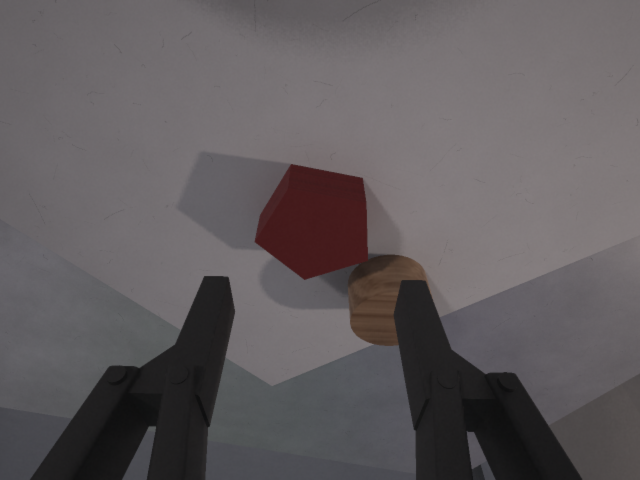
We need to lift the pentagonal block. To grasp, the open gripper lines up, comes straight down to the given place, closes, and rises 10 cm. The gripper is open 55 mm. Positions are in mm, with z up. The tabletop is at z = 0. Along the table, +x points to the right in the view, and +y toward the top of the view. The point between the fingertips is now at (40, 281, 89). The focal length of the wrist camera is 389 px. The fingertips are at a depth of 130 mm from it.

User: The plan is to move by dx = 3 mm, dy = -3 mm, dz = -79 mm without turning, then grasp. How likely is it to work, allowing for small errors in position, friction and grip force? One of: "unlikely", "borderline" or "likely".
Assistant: borderline
